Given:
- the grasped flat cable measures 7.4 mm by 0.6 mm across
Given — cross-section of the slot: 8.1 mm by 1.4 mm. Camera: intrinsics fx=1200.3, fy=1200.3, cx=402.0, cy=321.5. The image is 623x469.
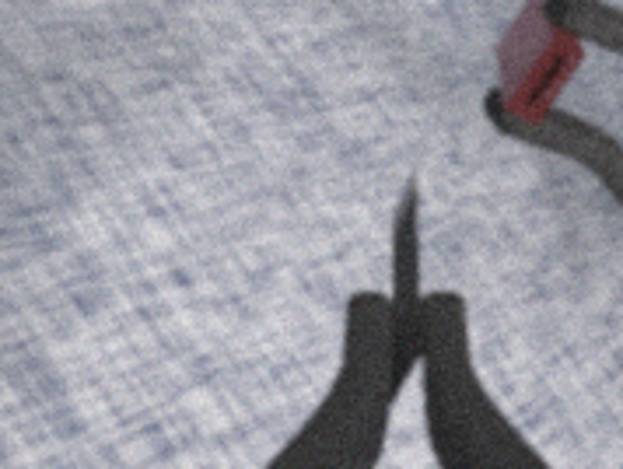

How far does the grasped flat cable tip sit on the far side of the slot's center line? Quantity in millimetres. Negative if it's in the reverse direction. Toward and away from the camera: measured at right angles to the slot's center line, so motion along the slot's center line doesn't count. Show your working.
Leading end at (404, 189), slot at (544, 81)
Gap along the axis ≈ 0.4 mm
Pushed straight in, it lands at (404, 188)
Its miss has a component of 94.2 px away from the camera
Scale that way ≈ 6.55 px/mm
Offset = 94.2 / 6.55 = 14.4 mm
Answer: +14.4

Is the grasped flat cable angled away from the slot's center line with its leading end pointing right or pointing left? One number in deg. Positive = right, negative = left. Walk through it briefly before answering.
Leading end at (404, 189)
50 mm back along its center line: (405, 345)
If it were straight, that would be at (392, 345)
The difference has a component of 13.0 px right
At about 8.85 px/mm, that's 13.0 / 8.85 = 1.5 mm
Its rear end leans asin(1.5 / 50) = 2° that way, so its leading end points left
Answer: -2

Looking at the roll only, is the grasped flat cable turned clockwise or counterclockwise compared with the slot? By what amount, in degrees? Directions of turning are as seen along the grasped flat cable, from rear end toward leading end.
Counterclockwise, 6 degrees

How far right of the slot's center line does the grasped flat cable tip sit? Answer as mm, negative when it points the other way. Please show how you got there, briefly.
Leading end at (404, 189), slot at (544, 81)
Gap along the axis ≈ 0.4 mm
Pushed straight in, it lands at (404, 188)
Its miss has a component of 147.7 px left
Scale that way ≈ 6.83 px/mm
Offset = 147.7 / 6.83 = 21.6 mm
Answer: -21.6

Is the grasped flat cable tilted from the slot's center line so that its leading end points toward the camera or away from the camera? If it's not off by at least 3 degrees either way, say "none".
none

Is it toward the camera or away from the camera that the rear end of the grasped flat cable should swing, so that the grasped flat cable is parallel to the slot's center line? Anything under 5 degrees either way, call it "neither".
neither

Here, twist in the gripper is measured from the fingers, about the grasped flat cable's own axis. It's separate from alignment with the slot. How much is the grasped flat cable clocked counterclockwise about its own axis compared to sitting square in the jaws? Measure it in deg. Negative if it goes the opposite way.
-27
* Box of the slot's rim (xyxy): [524, 55, 565, 107]
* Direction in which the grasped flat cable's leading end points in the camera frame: [0.00, -0.45, 0.89]
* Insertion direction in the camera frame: [0.03, -0.45, 0.89]
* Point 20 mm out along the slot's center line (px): (556, 123)
